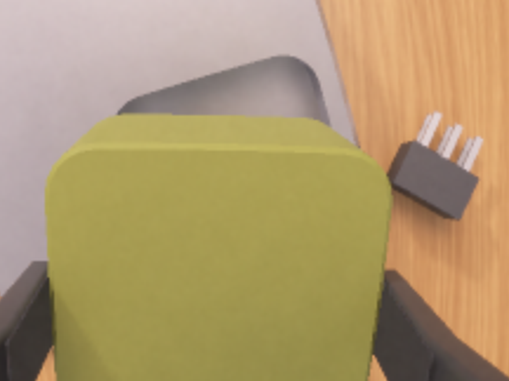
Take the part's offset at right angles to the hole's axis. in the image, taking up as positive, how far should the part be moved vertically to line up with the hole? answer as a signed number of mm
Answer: +6.1 mm
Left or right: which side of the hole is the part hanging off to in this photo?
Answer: left
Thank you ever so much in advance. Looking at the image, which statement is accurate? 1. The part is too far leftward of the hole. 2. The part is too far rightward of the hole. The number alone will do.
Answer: 1
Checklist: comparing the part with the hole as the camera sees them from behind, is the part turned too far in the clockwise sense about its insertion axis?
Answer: Yes
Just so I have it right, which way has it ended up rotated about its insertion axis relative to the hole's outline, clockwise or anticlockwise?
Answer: Clockwise
